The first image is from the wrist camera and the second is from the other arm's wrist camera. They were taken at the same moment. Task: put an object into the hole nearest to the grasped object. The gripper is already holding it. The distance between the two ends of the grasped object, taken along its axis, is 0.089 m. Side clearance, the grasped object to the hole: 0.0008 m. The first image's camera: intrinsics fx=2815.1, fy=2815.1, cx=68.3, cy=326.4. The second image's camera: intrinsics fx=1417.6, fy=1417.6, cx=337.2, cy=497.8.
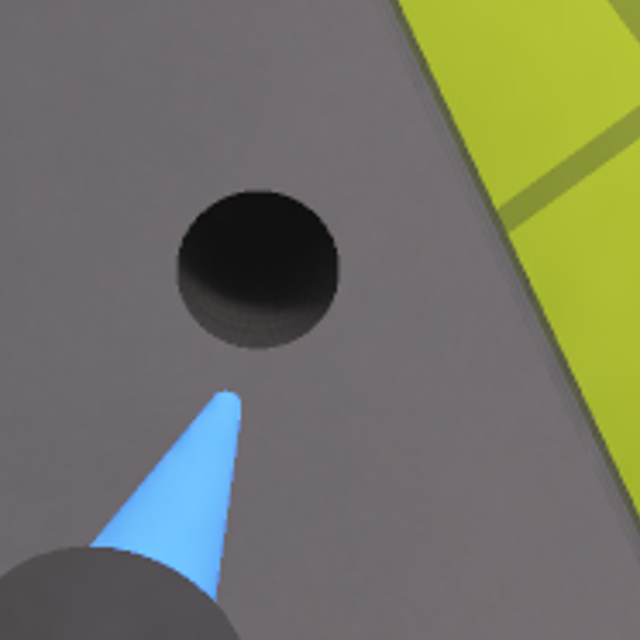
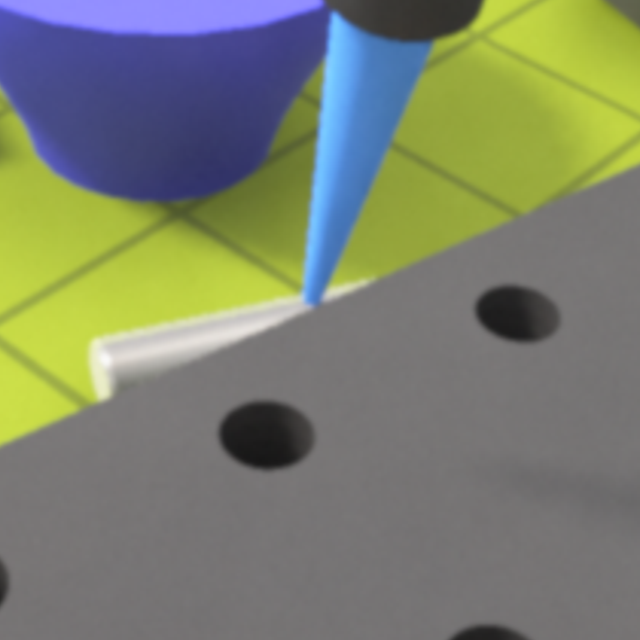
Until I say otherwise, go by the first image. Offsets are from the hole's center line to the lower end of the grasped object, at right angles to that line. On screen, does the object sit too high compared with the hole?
No

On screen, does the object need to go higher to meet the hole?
Yes

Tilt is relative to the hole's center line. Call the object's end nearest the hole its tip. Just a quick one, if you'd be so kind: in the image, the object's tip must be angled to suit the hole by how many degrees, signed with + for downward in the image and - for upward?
+5°

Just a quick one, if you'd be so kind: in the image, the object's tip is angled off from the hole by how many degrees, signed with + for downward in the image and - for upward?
-5°

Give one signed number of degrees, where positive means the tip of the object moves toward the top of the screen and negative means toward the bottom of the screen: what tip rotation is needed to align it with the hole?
-5

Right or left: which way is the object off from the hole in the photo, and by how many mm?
Left, 1.9 mm

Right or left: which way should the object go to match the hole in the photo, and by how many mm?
Right, 1.9 mm

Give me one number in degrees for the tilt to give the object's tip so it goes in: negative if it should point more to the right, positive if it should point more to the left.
+8°

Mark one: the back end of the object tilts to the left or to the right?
left
